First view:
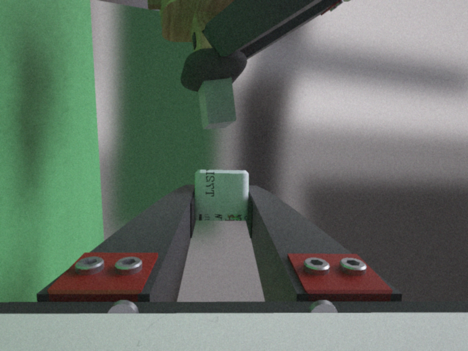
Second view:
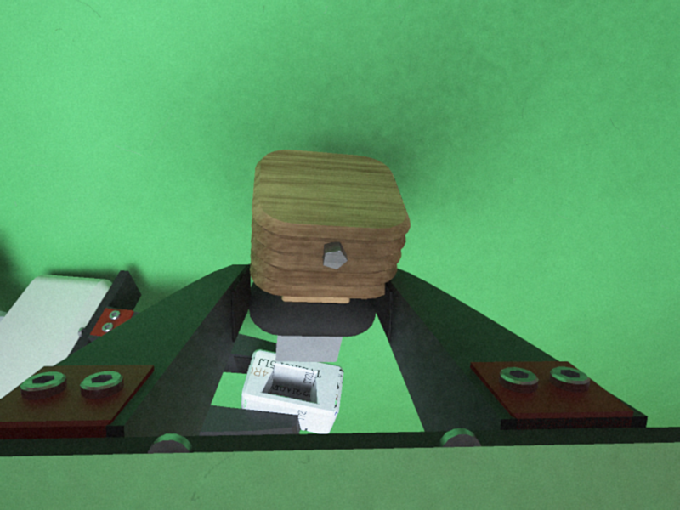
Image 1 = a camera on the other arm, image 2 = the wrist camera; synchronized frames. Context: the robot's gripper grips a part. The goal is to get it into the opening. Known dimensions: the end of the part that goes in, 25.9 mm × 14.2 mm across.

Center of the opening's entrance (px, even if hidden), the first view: (224, 171)
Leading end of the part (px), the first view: (218, 125)
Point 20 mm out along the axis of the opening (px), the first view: (225, 134)
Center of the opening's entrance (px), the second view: (292, 382)
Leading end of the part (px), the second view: (305, 348)
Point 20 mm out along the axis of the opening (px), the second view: (297, 361)
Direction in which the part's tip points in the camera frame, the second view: [-0.14, 0.77, 0.63]
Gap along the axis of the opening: 25.4 mm
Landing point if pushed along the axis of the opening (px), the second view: (298, 376)
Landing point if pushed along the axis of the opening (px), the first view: (217, 171)
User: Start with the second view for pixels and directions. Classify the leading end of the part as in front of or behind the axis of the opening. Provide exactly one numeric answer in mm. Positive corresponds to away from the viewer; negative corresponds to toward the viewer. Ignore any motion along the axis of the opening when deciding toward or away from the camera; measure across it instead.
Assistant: +3.9
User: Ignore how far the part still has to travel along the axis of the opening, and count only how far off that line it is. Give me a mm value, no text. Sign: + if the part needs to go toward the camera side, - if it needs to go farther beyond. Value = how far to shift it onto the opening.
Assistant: 3.9
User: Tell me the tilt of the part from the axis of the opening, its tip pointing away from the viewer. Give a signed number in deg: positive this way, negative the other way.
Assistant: -8
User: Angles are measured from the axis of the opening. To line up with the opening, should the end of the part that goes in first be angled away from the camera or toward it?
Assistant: away
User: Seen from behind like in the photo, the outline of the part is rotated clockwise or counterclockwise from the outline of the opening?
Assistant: counterclockwise
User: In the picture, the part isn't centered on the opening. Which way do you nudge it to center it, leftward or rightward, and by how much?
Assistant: Leftward, 1.9 mm
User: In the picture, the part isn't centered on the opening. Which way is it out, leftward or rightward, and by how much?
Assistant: Rightward, 1.9 mm
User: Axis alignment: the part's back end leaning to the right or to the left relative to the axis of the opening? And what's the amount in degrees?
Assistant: Left, 3°
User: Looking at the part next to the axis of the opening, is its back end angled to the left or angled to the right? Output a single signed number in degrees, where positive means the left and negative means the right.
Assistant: +3
